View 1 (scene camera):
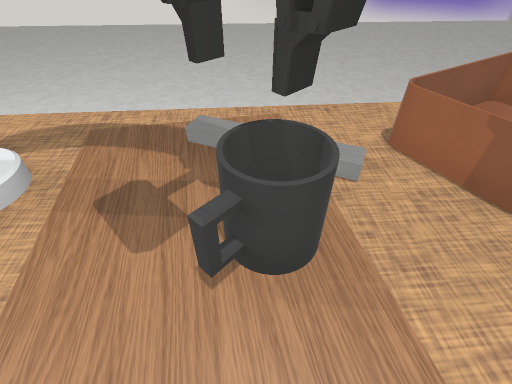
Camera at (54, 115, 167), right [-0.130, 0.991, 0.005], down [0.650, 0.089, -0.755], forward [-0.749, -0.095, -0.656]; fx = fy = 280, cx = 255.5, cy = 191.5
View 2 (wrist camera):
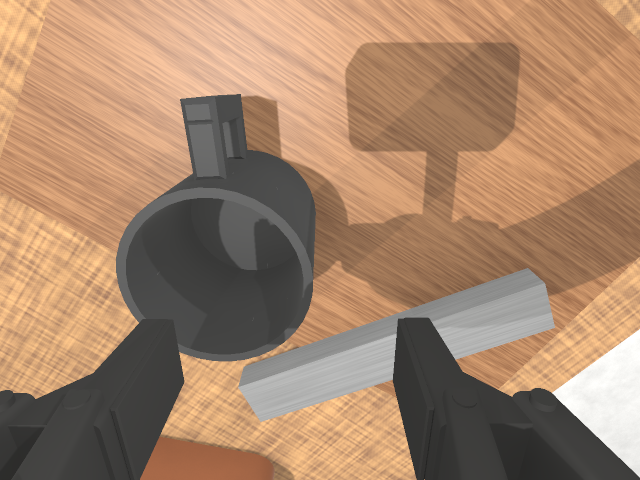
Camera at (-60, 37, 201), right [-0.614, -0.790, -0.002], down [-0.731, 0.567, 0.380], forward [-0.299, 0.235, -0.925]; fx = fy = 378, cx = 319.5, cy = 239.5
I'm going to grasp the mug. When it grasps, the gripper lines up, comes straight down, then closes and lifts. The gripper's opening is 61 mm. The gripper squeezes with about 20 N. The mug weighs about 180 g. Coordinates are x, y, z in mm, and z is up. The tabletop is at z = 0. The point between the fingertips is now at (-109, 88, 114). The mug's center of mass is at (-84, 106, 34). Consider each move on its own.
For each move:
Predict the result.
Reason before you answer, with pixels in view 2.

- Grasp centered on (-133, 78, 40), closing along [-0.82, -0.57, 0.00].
Open fingertips: (286, 255) and (406, 289)
Their height above the table: 40 mm
Way in: clear.
The fingers overlap it by 38 mm from their tips.
Width at the pads: 5 mm
Once gripped, the pads press on it about 10° from head-on.
Weight: about 180 g
Center of mass: (238, 225), 36 mm horizontally from the middle of where it's gripped
The pads can hold that.
Answer: It's held firmly, and lifts cleanly.

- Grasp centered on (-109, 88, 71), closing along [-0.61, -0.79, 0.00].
Open fingertips: (217, 279) and (374, 278)
Their height above the table: 71 mm
Way in: clear.
The fingers overlap it by 7 mm from their tips.
Width at the pads: 5 mm
Once gripped, the pads press on it about 5° from head-on.
Weight: about 180 g
Center of mass: (238, 225), 35 mm horizontally from the middle of where it's gripped
The pads can hold that.
Answer: It's held firmly, and lifts cleanly.
